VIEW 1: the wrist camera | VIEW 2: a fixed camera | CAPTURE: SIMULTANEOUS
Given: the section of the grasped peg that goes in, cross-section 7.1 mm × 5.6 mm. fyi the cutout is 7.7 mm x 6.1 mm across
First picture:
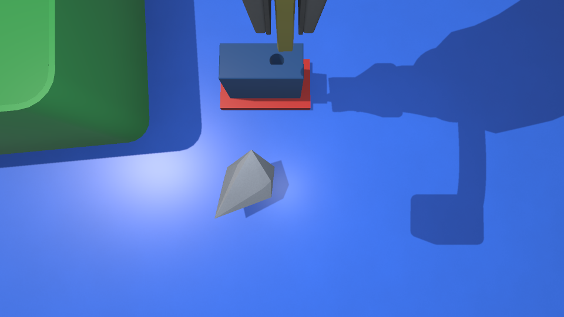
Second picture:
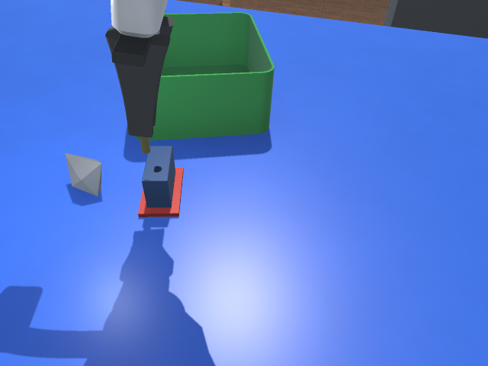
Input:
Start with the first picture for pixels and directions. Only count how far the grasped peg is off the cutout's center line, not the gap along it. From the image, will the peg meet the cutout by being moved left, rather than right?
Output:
Yes
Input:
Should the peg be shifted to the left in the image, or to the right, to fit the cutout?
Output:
It should be shifted to the left.
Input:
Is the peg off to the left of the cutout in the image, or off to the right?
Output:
It's off to the right.
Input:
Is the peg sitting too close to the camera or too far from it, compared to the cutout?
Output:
Too close
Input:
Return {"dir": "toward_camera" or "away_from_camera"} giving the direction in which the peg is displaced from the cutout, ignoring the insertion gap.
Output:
{"dir": "toward_camera"}
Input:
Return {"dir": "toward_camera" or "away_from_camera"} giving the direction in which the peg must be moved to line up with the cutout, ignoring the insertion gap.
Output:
{"dir": "away_from_camera"}
